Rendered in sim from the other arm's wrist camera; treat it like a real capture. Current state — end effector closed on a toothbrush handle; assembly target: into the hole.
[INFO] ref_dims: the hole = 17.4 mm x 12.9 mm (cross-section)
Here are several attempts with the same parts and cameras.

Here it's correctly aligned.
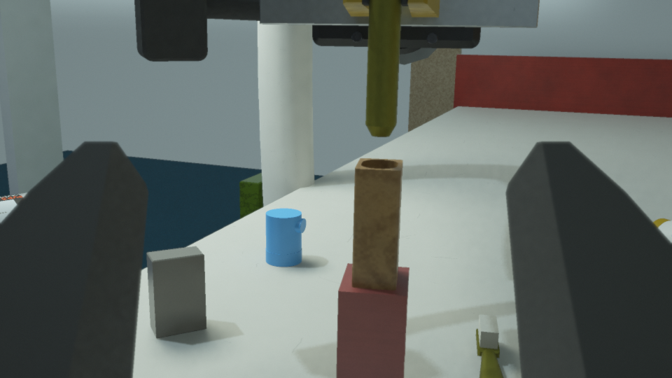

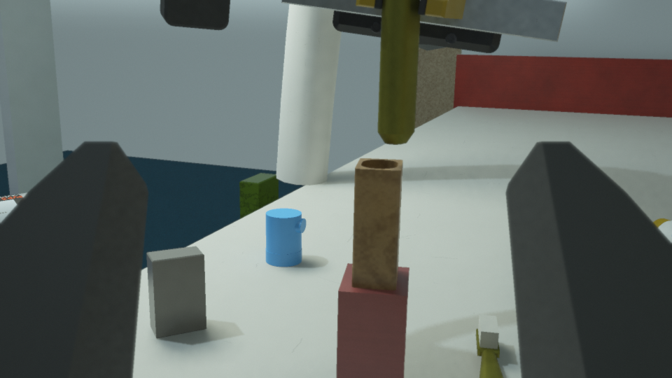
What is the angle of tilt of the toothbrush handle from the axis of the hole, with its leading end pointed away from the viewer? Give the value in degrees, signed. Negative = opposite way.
0
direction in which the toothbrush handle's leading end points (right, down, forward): [-0.02, 0.97, 0.23]

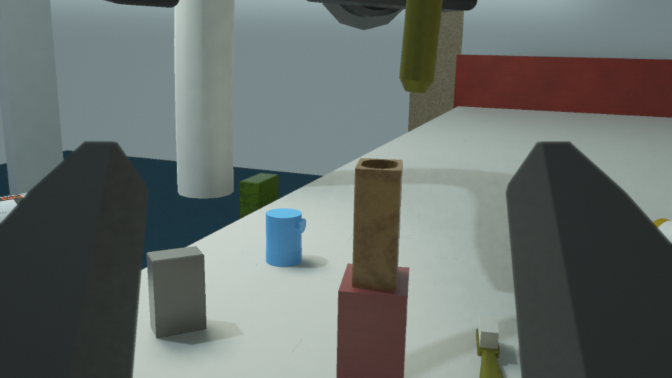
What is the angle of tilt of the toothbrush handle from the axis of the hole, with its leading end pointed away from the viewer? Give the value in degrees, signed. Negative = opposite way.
0
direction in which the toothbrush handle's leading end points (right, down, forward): [-0.07, 0.97, 0.24]

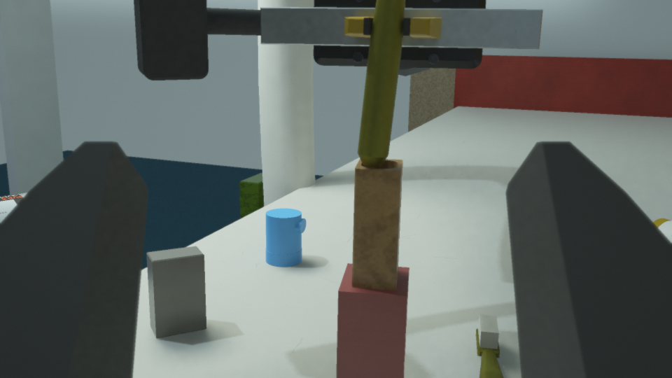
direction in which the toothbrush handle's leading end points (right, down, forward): [-0.10, 0.97, 0.23]

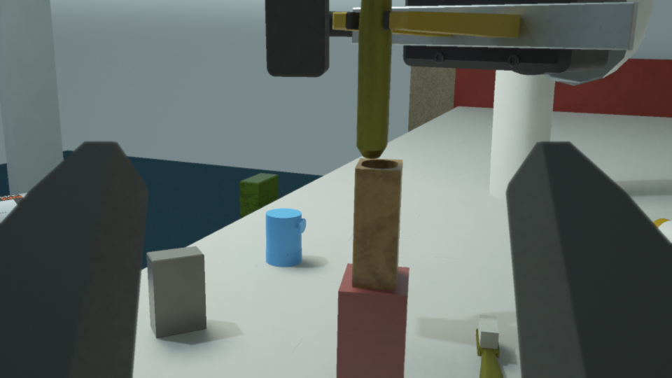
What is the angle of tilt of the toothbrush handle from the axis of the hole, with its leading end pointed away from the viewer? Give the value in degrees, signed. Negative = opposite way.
+9
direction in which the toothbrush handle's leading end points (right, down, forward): [0.00, 0.92, 0.39]

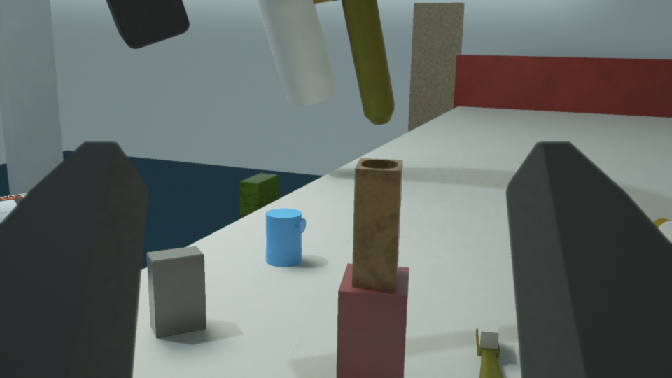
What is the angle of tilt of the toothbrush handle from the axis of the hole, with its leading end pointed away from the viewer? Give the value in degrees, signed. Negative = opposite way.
+18
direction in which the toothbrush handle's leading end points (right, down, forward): [0.21, 0.85, 0.49]

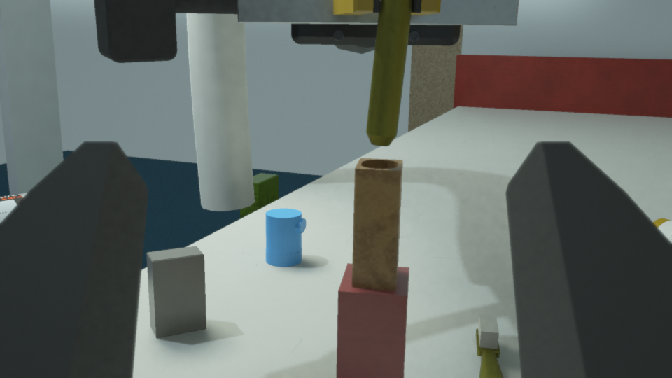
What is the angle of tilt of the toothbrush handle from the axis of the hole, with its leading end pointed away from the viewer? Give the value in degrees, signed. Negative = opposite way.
+1
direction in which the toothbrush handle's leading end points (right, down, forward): [-0.09, 0.96, 0.25]

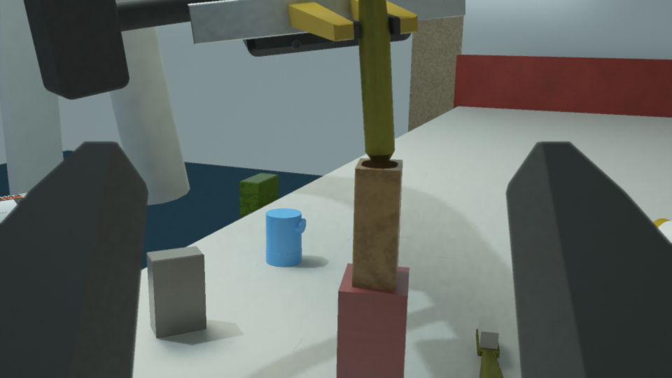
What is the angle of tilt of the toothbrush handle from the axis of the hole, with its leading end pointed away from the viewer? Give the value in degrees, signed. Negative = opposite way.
+8
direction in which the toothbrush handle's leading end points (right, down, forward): [0.08, 0.93, 0.36]
